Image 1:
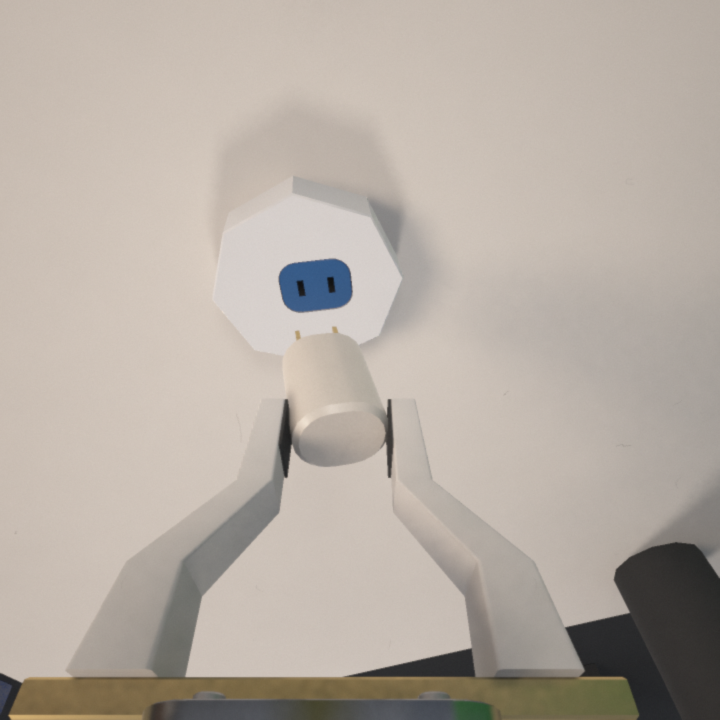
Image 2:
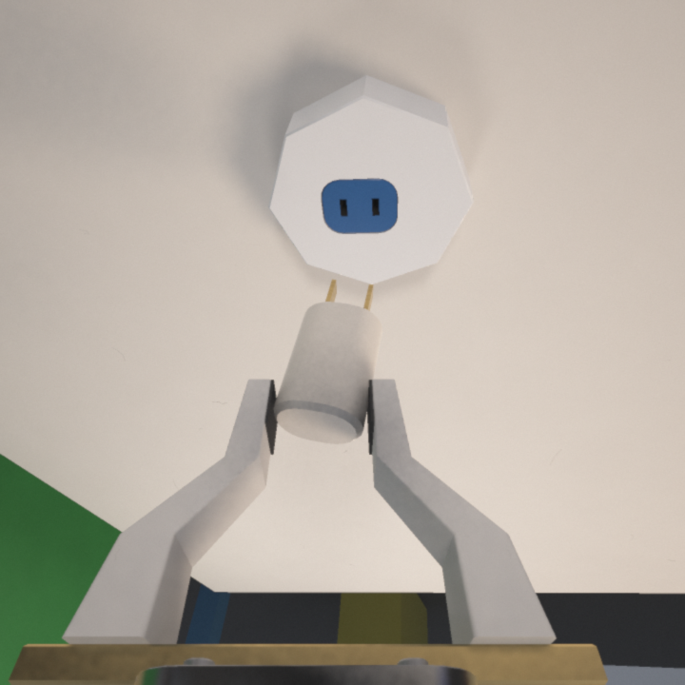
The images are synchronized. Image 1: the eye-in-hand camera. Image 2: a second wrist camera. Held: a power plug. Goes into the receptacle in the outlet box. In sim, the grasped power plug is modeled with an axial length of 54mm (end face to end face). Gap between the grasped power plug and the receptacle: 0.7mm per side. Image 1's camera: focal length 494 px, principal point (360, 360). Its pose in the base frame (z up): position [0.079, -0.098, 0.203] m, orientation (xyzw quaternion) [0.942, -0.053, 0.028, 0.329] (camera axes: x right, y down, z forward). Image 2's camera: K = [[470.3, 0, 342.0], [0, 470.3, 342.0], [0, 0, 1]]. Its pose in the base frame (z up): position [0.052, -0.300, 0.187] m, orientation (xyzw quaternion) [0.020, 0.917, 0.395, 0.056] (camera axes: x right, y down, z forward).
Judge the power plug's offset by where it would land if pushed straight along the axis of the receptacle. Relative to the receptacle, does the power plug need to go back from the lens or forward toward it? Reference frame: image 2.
Forward toward the lens, 5.1 mm.

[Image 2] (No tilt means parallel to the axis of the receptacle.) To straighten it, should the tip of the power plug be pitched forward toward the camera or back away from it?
The tip should be pitched back away from the camera.

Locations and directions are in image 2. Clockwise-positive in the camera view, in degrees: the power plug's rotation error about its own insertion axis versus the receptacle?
4°

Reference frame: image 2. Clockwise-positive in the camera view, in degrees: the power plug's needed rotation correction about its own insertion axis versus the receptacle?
-4°

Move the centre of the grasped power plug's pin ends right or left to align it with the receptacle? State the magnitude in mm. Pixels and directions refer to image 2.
0.9 mm left

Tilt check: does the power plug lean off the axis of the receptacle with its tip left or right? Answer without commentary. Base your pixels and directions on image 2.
right

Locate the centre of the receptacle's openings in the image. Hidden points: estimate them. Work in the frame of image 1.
(316, 286)

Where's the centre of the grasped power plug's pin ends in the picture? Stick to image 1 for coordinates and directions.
(316, 336)

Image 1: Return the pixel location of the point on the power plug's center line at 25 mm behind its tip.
(326, 376)

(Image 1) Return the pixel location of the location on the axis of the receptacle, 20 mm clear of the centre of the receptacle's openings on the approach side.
(317, 312)

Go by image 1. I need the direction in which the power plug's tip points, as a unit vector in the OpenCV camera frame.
[-0.20, -0.53, 0.82]

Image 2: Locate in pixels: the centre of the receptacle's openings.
(359, 207)

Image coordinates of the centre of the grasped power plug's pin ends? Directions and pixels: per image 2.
(352, 287)

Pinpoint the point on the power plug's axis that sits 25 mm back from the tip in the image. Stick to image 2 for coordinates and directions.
(337, 344)

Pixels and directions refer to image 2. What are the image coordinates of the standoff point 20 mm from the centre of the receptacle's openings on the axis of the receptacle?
(356, 236)

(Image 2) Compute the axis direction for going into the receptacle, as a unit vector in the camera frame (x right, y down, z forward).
[0.09, -0.73, 0.68]

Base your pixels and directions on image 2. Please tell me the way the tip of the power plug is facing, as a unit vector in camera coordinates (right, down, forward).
[0.20, -0.78, 0.60]

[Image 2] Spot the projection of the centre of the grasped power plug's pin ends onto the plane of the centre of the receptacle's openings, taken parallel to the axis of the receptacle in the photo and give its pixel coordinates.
(360, 219)

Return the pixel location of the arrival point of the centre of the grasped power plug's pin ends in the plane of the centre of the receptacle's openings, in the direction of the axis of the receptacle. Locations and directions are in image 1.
(314, 275)

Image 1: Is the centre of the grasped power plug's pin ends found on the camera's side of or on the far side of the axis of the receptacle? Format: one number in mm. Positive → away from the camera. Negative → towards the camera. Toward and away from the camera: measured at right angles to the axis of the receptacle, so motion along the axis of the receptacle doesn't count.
-5.2
